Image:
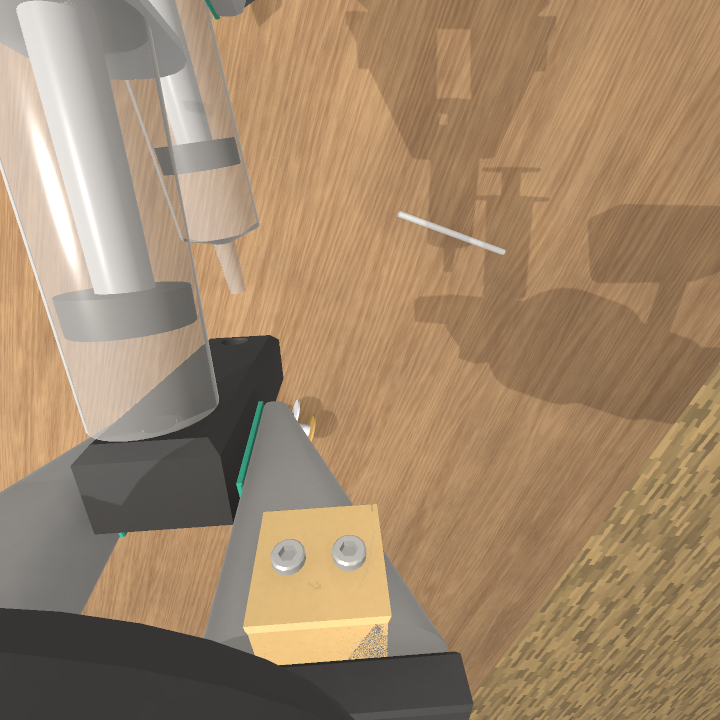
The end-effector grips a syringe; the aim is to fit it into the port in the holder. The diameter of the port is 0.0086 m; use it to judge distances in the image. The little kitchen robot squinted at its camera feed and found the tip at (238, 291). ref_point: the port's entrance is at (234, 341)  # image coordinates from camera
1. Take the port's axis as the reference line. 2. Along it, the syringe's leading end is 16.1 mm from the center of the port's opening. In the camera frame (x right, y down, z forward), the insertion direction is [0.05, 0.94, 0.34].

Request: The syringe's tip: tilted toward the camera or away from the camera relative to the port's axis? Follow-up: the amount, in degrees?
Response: away, 11°
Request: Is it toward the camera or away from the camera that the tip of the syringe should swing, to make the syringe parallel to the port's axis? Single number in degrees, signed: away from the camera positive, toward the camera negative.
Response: -11
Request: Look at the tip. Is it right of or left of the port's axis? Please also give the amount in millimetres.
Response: right, 4 mm
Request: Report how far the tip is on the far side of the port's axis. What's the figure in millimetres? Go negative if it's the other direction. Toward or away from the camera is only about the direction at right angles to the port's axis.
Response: -2
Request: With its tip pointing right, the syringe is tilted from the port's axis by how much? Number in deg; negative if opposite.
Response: 8
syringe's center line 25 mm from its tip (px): (213, 205)
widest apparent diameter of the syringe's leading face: 16 px
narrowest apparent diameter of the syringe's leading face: 5 px
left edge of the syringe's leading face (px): (230, 292)
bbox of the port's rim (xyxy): [221, 337, 248, 345]
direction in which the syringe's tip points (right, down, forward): [0.12, 0.84, 0.54]
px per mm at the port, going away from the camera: 0.8
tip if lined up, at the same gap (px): (226, 291)
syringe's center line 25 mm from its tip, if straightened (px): (225, 203)
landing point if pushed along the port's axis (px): (245, 341)
